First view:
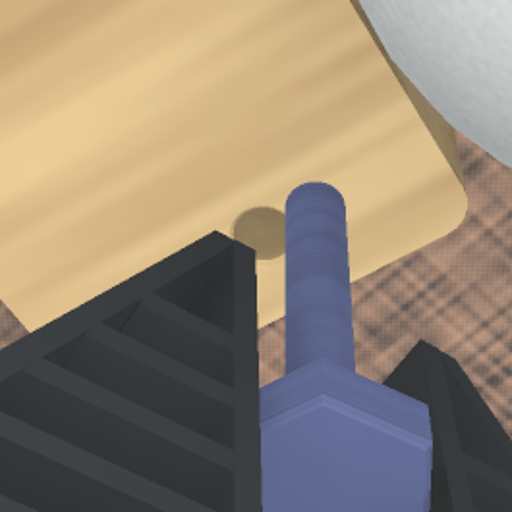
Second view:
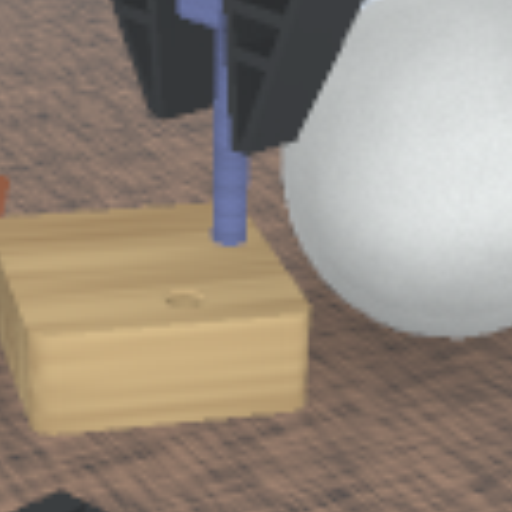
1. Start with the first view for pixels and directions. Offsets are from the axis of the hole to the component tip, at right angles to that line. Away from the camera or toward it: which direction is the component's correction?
Away from the camera.
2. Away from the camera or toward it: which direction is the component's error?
Toward the camera.
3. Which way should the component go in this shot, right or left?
It should go left.
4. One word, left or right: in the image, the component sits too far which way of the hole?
right
